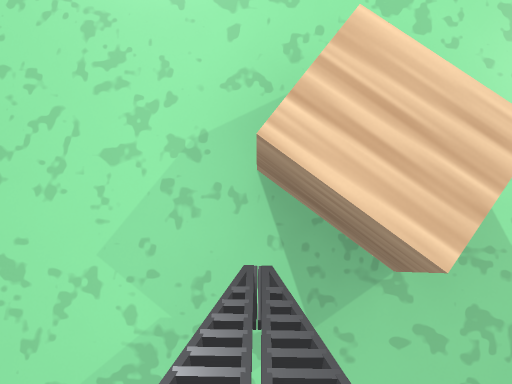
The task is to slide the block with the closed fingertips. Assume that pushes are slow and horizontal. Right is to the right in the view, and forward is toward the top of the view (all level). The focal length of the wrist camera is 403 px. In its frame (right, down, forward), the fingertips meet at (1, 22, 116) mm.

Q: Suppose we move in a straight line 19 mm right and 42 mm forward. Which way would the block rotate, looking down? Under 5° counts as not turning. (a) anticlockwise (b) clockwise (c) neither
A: b

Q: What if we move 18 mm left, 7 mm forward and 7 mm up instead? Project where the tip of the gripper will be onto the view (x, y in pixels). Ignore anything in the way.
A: (192, 245)
